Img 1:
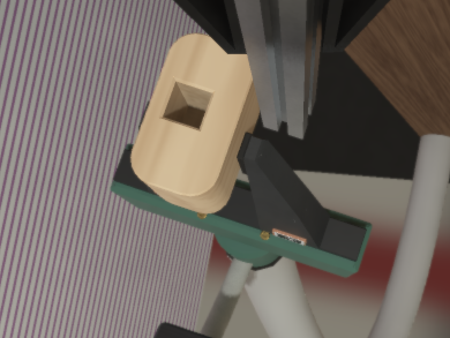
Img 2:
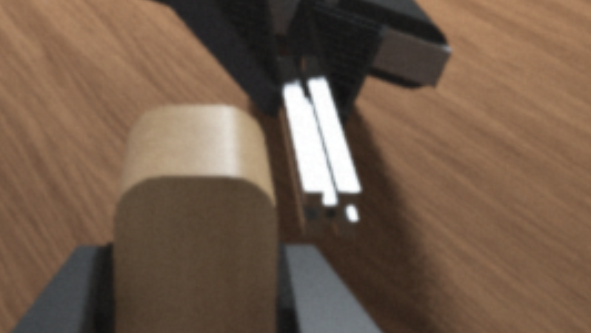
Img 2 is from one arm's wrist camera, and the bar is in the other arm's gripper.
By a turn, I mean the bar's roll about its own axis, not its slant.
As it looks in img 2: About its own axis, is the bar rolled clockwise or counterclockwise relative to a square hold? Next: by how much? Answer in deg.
counterclockwise, 19 degrees
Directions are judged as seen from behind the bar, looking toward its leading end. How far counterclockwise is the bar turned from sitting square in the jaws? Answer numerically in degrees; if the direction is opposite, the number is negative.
-19
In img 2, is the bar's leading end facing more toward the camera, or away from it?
toward
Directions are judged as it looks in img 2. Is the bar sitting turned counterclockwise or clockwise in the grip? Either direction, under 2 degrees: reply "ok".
counterclockwise
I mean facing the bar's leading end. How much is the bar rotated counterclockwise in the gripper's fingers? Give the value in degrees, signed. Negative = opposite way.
19
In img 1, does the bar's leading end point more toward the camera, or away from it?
away
